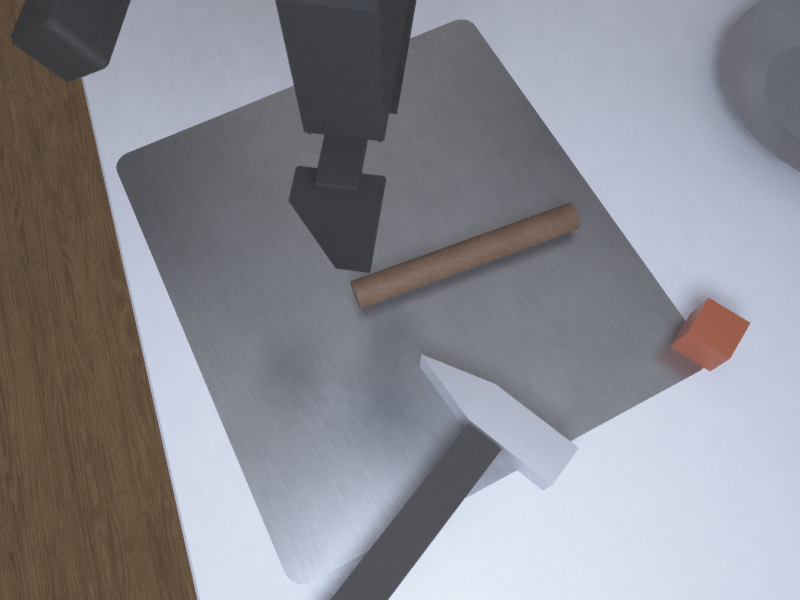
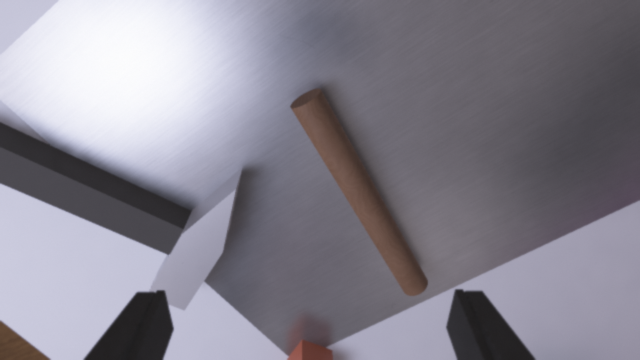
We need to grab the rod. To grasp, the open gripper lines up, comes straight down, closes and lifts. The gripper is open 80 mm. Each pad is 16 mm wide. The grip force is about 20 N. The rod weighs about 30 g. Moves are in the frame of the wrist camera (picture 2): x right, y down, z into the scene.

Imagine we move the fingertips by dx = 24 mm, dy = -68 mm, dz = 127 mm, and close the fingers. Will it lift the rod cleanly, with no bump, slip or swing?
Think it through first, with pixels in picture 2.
Open fingertips: (288, 127) and (423, 128)
Their height above the table: 7 mm
Way in: clear.
The fingers overlap it by 13 mm from their tips.
Width at the pads: 28 mm
Once gripped, the pads press on it head-on.
Weight: about 30 g
Center of mass: (367, 204), 60 mm horizontally from the middle of where it's gripped
The pads can hold that.
Answer: Yes

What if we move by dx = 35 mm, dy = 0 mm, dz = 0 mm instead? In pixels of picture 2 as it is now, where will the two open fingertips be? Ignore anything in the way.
(293, 308) and (570, 307)

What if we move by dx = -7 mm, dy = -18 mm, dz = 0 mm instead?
(144, 246) and (424, 246)
